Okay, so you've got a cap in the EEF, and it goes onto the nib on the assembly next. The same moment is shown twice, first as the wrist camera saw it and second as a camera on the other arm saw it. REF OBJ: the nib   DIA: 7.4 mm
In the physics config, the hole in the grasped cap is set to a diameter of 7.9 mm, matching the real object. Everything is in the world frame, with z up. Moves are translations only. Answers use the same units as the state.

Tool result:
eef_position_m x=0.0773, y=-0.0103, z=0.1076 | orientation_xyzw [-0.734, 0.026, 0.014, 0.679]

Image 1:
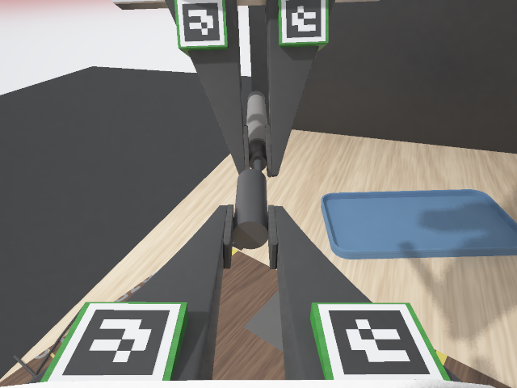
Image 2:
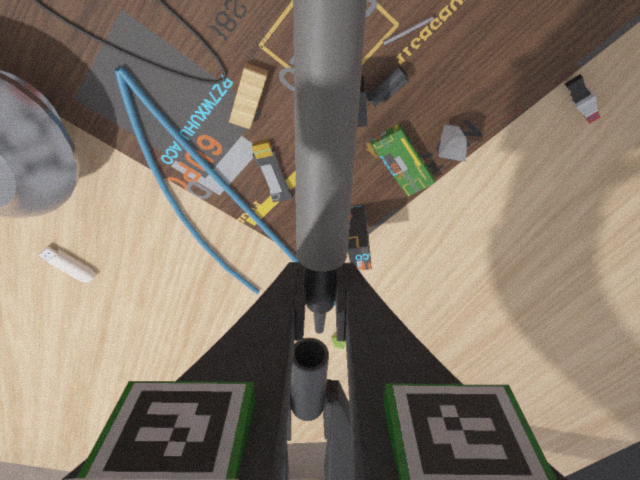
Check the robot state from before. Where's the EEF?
x=0.0773, y=-0.0103, z=0.1076

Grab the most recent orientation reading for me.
[-0.734, 0.026, 0.014, 0.679]
